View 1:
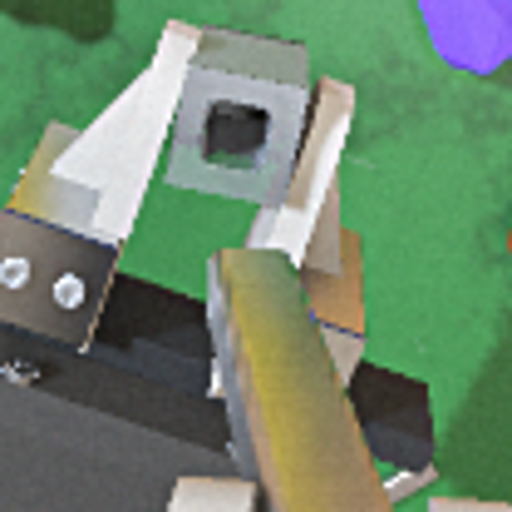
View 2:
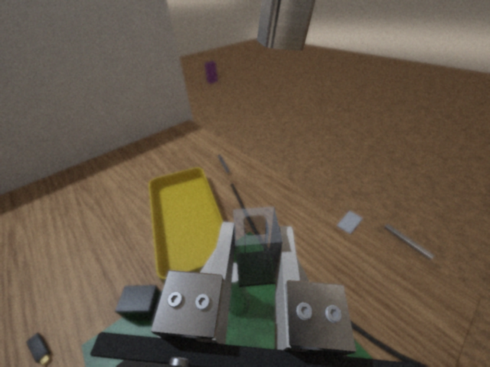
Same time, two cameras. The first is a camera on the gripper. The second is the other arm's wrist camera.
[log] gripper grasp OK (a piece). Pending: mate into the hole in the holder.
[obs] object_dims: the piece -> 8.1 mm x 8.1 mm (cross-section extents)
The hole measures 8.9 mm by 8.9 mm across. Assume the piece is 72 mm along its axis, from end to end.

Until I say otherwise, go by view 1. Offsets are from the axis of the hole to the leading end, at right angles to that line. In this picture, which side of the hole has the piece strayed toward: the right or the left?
It has strayed toward the right.
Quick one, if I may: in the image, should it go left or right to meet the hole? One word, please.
left
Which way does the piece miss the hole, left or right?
right
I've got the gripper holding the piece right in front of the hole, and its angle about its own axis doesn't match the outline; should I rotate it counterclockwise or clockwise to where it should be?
Rotate it 8.2° clockwise.
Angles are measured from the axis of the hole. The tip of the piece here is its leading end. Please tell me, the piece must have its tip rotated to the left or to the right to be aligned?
To the right.
